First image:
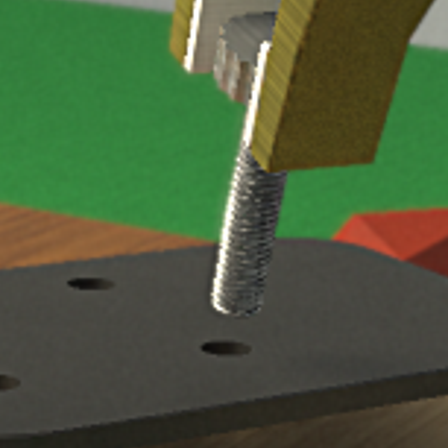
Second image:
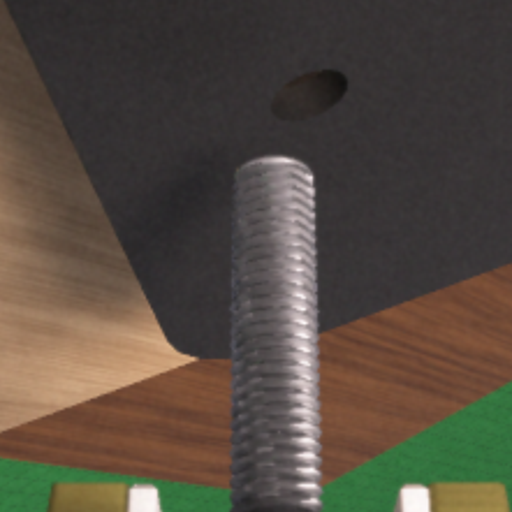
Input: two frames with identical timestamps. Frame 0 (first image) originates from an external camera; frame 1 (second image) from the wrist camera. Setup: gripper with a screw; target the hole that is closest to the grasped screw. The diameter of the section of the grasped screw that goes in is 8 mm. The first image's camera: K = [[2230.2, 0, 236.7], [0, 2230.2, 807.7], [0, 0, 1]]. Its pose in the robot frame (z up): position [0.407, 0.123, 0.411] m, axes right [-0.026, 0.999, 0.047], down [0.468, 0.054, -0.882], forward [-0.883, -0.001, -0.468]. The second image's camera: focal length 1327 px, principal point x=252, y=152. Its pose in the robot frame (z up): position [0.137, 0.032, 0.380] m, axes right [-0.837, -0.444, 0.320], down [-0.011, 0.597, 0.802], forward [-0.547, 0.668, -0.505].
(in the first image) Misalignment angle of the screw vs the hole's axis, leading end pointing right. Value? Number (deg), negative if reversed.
-7.2
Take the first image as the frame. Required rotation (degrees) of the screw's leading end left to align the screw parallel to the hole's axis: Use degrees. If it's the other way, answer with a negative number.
-7.2
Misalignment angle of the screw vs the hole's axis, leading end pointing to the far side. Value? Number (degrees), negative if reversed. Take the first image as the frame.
17.3
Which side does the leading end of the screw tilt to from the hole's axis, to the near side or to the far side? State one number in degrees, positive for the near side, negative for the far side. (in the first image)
-17.3
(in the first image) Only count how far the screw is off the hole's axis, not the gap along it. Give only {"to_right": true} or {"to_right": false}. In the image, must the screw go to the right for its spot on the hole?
{"to_right": false}
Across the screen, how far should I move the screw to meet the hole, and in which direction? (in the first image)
1 mm to the left
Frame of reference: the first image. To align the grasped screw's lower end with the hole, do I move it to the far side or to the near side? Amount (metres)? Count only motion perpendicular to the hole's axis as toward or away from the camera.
Far side, 0.008 m
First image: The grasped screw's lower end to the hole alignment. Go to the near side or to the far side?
Far side
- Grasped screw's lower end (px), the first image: x=236, y=304
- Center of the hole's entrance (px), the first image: x=226, y=348
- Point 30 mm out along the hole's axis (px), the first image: x=235, y=157
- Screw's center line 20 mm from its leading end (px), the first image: x=258, y=189
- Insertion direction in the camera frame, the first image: [-0.05, 0.88, 0.47]
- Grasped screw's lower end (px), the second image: x=273, y=176
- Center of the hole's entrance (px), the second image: x=309, y=95
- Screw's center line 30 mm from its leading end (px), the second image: x=276, y=476
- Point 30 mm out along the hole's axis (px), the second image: x=421, y=352
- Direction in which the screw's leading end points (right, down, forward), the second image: [0.00, -0.83, 0.55]
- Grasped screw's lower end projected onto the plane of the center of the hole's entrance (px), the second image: x=242, y=101
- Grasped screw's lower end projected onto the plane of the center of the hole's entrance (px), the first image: x=233, y=362
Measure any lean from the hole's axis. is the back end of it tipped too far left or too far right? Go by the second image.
left
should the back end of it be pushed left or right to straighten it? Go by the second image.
right
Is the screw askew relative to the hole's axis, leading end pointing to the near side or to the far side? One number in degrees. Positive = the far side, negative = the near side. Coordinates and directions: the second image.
5.8
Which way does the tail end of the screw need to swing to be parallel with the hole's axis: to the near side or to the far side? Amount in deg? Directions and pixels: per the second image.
Far side, 5.8°
